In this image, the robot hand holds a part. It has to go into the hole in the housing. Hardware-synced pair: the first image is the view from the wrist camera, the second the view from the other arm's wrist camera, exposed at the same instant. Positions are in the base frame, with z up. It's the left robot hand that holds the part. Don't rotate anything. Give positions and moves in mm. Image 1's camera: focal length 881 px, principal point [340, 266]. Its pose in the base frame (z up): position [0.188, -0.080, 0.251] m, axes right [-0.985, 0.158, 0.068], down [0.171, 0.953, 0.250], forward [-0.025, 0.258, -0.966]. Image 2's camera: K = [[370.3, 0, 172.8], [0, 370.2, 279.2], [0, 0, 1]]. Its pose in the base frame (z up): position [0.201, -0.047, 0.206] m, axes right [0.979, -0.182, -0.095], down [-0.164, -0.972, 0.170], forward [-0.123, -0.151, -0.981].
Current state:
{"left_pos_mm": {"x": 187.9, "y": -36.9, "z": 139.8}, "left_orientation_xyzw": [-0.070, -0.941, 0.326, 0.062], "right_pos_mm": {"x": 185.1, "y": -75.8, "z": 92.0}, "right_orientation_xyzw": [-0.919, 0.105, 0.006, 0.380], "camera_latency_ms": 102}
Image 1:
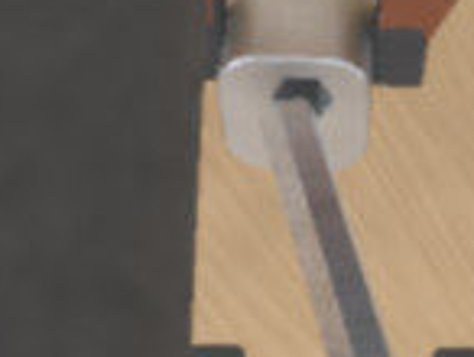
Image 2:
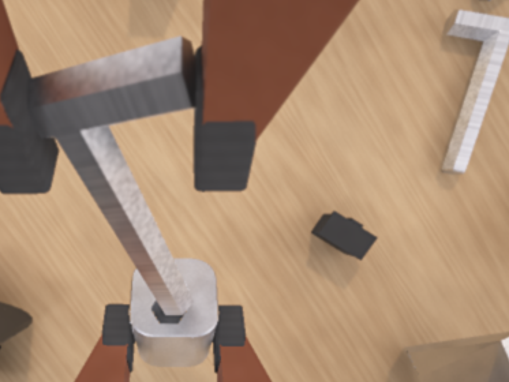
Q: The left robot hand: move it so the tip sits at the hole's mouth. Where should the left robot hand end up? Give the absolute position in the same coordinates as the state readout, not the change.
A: {"x": 185.0, "y": -38.7, "z": 137.3}
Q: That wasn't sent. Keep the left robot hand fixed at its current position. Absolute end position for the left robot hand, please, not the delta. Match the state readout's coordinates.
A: {"x": 187.9, "y": -36.9, "z": 139.8}
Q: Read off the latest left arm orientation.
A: [-0.070, -0.941, 0.326, 0.062]
